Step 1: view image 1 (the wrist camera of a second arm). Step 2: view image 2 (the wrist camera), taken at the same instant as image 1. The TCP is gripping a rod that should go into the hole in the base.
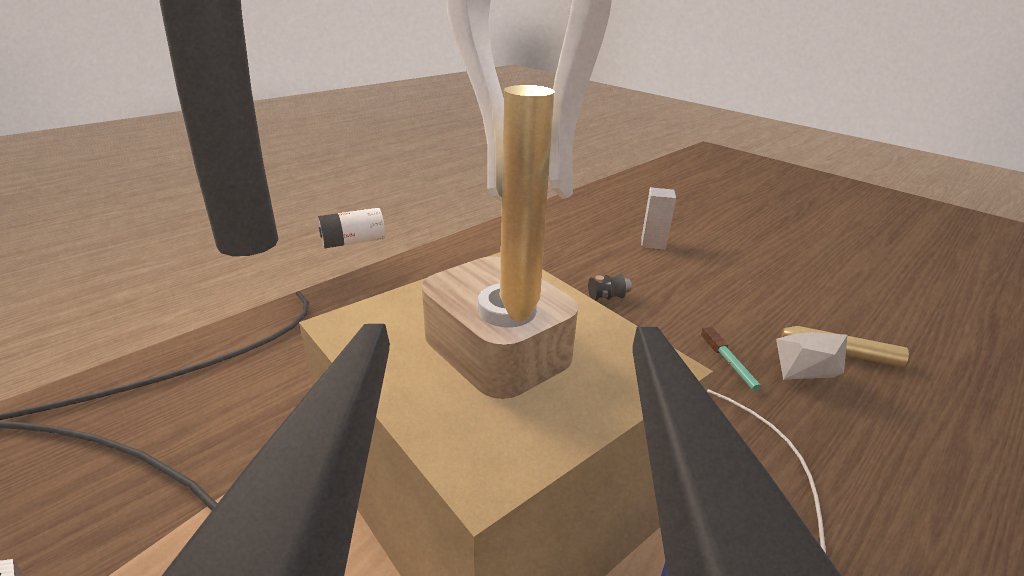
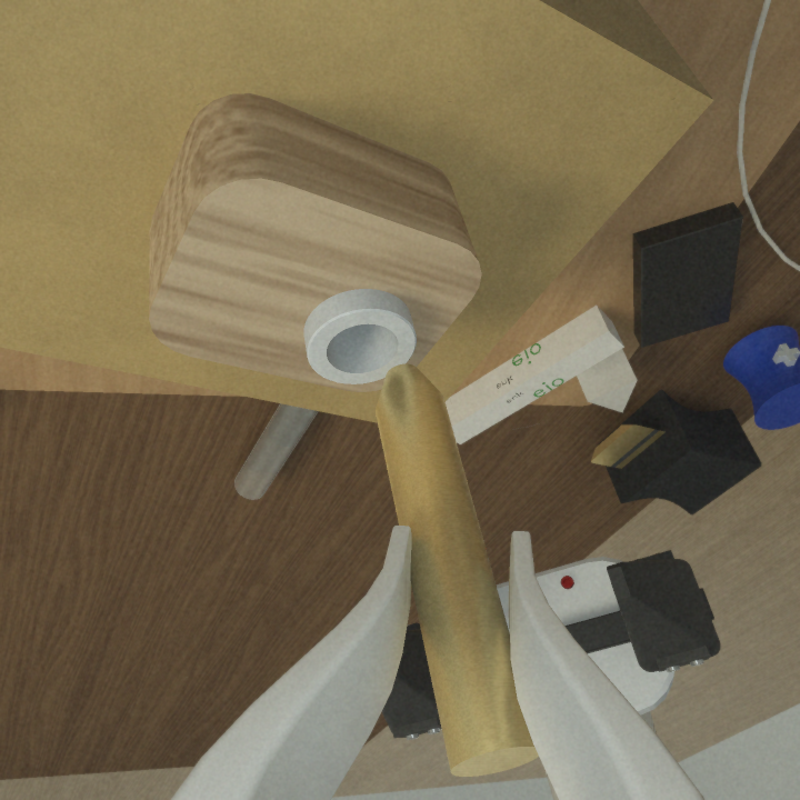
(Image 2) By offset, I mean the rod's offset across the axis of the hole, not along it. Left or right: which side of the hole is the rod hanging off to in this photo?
right

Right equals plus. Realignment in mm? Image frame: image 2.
-8 mm

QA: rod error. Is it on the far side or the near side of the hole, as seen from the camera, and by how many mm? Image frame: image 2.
Far side, 12 mm

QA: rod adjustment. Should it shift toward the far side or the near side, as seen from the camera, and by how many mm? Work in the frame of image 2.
Near side, 12 mm
